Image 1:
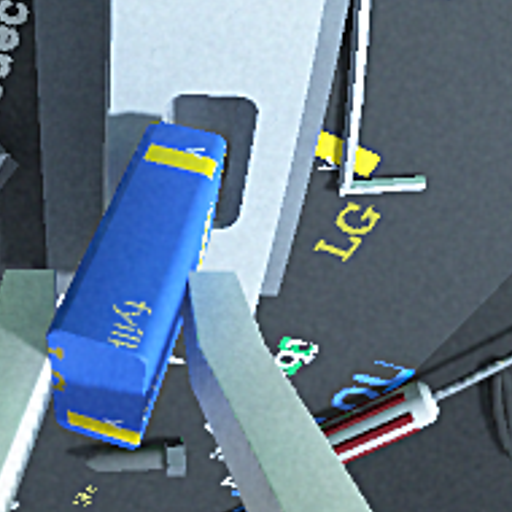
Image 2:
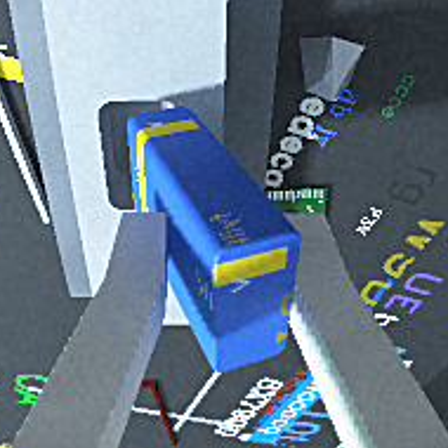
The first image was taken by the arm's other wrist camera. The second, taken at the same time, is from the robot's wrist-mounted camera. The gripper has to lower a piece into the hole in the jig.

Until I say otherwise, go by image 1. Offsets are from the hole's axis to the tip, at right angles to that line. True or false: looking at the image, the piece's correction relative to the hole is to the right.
True
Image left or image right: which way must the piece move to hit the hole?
Image right
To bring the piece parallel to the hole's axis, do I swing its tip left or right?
left
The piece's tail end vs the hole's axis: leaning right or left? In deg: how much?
left, 21 degrees
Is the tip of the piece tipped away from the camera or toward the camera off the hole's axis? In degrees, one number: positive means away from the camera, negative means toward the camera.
0
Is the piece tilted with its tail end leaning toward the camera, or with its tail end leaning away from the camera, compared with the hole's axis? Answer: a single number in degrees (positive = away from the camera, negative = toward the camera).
0
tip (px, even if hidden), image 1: (181, 185)
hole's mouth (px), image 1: (204, 166)
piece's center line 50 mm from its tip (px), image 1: (105, 373)
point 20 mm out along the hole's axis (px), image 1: (219, 223)
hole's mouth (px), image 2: (140, 159)
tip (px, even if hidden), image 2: (161, 166)
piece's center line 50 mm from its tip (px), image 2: (244, 292)
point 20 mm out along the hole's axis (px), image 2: (135, 209)
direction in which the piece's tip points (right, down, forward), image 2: [-0.35, -0.60, 0.72]
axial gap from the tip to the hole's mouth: 0.005 m
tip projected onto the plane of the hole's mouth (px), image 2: (162, 154)
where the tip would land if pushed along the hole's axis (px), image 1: (178, 171)
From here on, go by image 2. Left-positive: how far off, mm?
-6 mm
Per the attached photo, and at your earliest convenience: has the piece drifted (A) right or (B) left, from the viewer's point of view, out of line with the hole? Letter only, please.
A
